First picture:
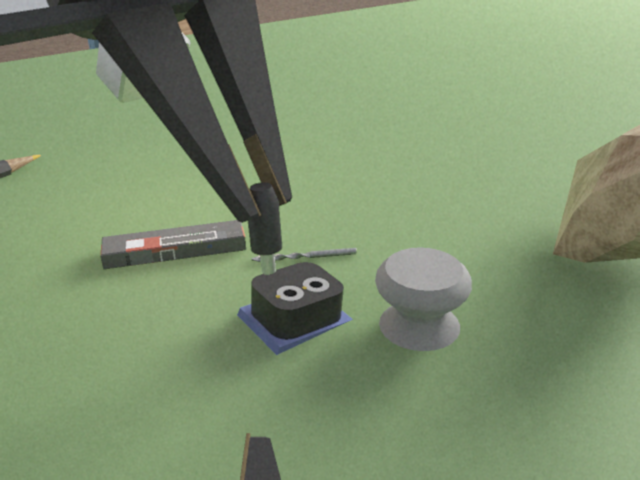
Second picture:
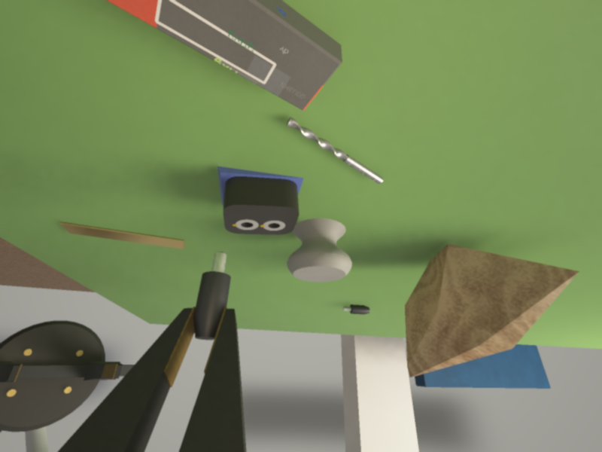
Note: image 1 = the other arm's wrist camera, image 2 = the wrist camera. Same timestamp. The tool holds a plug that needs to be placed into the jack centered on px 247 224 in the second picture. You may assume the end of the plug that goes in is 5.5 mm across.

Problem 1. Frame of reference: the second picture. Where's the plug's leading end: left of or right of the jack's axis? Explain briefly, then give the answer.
Tip at [220, 253], jack at [247, 224]
Gap along the axis ≈ 14.1 mm
Pushed straight in, it lands at [222, 225]
Its miss has a component of 24.3 px left
Scale that way ≈ 2.15 px/mm
Offset = 24.3 / 2.15 = 11.3 mm
Answer: left

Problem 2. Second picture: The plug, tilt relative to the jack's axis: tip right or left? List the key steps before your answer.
Tip at [220, 253]
30 mm back along its center line: [208, 321]
If it were straight, that would be at [215, 322]
The difference has a component of 6.8 px left
At about 2.6 px/mm, that's 6.8 / 2.6 = 2.6 mm
Its tail end leans asin(2.6 / 30) = 5° that way, so its tip points right
Answer: right

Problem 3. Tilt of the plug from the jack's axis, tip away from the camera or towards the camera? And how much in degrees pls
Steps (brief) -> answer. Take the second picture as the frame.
If it were straight, the plug would be seen about 69° from end-on
It's seen about 66° from end-on
Its tail end leans 69 - 66 = 3° towards the camera, so its tip points away from the camera
Answer: away, 3°

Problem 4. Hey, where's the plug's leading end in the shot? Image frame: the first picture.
[268, 272]

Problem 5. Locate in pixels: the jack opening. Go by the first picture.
[290, 293]

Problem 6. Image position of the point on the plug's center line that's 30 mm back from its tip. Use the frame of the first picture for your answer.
[262, 202]

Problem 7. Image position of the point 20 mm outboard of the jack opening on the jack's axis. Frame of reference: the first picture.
[292, 250]

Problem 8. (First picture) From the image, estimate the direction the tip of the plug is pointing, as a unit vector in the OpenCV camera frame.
[0.05, 0.88, 0.47]

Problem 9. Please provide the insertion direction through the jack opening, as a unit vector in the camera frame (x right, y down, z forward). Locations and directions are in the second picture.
[-0.06, -0.90, 0.44]

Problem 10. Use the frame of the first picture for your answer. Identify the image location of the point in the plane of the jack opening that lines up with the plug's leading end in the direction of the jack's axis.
[268, 302]
